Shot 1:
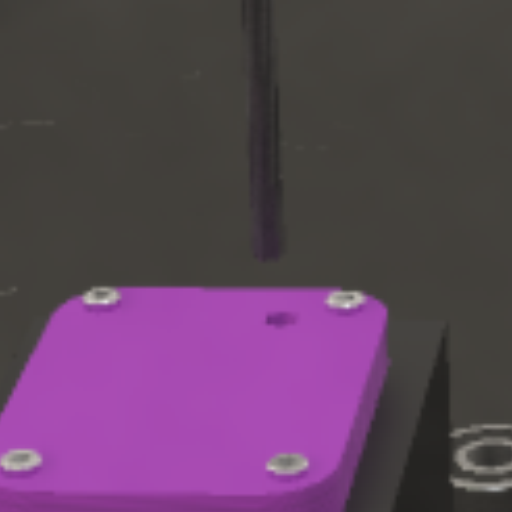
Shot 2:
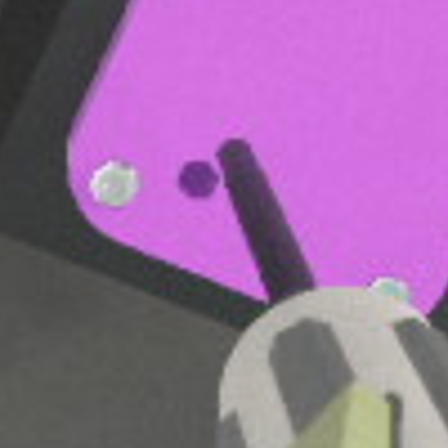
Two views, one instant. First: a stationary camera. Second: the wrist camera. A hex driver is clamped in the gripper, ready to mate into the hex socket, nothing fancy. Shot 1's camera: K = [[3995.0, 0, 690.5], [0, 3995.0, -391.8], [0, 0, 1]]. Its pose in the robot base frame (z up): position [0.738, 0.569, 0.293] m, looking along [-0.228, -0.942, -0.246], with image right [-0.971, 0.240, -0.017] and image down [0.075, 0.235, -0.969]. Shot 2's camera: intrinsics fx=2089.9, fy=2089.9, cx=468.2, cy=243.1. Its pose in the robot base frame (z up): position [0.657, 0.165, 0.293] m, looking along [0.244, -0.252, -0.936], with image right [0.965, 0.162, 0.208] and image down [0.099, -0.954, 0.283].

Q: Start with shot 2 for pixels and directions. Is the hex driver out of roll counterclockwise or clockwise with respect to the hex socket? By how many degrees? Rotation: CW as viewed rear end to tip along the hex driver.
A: Can't tell exactly from this view: probably between 33 degrees clockwise and 4 degrees clockwise. I'd look again from closer, or from another side.
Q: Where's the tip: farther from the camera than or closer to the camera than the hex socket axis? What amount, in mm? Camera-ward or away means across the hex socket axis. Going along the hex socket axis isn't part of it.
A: 4.1 mm closer
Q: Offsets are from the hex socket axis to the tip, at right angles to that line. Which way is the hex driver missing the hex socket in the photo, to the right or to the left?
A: It's missing it to the right.
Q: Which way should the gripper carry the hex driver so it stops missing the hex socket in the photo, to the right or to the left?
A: It should carry it to the left.
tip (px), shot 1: [269, 255]
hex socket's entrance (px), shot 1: [281, 319]
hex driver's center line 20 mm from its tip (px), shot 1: [262, 101]
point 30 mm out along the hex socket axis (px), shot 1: [271, 90]
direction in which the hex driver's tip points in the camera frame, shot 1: [0.02, 0.97, 0.25]
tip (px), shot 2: [234, 155]
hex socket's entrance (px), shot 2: [197, 180]
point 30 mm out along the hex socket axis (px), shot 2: [227, 267]
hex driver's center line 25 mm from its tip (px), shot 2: [265, 227]
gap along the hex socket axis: 11.0 mm
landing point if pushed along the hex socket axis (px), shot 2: [223, 129]
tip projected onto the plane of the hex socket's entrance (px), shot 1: [273, 339]
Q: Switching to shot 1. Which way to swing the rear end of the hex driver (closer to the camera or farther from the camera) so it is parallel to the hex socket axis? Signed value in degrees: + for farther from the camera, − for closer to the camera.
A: 0
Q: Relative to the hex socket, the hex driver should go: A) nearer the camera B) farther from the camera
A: B
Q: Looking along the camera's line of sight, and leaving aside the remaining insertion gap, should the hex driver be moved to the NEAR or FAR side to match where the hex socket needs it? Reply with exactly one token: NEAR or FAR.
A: FAR
